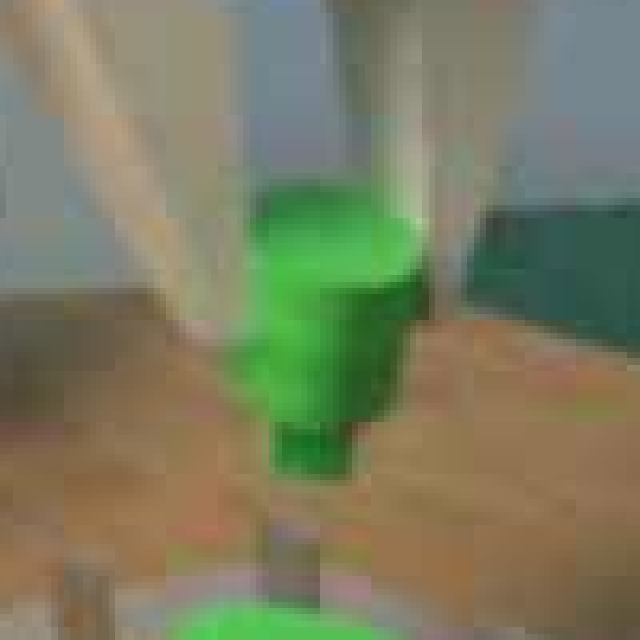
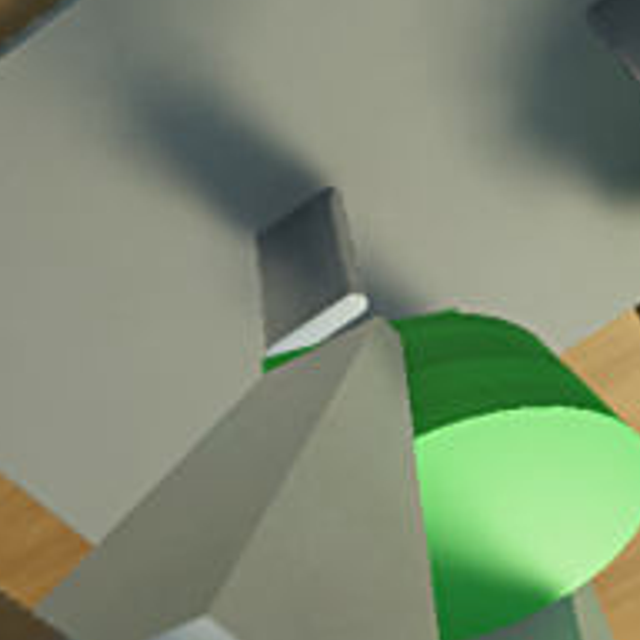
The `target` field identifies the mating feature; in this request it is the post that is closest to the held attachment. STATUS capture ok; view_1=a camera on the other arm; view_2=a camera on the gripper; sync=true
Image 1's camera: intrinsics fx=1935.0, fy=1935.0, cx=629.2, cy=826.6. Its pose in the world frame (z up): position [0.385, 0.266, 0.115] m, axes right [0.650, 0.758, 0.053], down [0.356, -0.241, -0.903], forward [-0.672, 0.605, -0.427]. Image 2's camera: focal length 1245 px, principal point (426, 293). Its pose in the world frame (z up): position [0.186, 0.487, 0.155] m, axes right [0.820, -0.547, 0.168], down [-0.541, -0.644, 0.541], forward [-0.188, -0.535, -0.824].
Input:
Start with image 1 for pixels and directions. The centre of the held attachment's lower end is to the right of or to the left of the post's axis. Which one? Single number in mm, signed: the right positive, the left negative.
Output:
2.6
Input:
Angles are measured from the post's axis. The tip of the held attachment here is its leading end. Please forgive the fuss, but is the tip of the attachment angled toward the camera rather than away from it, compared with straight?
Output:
No
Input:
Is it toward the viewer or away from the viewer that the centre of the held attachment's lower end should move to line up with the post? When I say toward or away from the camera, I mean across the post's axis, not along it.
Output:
away
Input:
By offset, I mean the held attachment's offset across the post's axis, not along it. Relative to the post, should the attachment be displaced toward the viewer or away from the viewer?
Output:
Away from the viewer
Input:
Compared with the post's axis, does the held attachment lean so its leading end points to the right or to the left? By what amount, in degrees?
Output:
8° left
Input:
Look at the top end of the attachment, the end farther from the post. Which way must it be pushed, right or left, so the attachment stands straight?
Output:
Left
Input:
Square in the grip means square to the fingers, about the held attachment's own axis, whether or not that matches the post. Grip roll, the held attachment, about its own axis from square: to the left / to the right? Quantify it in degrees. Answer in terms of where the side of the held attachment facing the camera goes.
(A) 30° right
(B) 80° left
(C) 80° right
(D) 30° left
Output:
D
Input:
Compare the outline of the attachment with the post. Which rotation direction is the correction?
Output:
Counterclockwise
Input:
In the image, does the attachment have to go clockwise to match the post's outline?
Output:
No.
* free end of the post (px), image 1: (289, 528)
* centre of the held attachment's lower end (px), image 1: (305, 444)
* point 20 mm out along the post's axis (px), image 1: (286, 393)
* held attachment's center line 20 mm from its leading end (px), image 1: (322, 311)
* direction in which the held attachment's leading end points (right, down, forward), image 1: [-0.21, 0.79, 0.57]
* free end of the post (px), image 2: (316, 329)
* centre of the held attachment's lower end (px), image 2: (366, 375)
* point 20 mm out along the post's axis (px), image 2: (334, 435)
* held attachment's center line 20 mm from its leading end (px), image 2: (431, 467)
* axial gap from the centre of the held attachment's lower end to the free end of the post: 13.8 mm
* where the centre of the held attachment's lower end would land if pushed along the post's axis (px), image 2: (352, 307)
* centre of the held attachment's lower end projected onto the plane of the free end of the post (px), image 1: (307, 537)
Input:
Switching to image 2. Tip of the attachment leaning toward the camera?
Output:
No
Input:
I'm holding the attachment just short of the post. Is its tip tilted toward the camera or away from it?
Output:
Away from the camera.
